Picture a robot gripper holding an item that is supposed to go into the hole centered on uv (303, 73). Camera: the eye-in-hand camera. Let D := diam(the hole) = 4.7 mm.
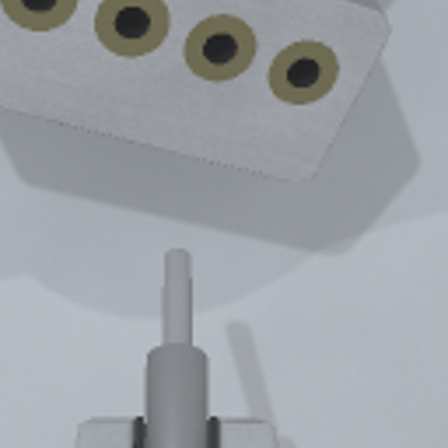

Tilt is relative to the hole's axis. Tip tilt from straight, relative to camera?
12° toward the camera.
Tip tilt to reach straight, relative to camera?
12° away from the camera.
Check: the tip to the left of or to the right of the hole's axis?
left
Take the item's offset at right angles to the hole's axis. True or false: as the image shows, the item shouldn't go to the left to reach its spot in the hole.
True
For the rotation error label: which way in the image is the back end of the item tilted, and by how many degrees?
Left, 10°
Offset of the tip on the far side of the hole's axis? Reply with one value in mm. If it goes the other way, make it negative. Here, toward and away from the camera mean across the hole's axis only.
19.4
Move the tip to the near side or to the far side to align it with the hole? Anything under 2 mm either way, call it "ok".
near side
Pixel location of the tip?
[177, 254]
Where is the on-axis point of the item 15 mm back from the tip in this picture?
[177, 340]
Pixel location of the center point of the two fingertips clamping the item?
[176, 429]
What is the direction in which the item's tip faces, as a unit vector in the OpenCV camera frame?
[0.01, -0.79, 0.61]
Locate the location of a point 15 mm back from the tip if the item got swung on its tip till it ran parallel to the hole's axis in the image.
[190, 323]
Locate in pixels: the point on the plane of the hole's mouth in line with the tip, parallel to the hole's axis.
[173, 228]
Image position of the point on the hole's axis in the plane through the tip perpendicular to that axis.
[313, 95]
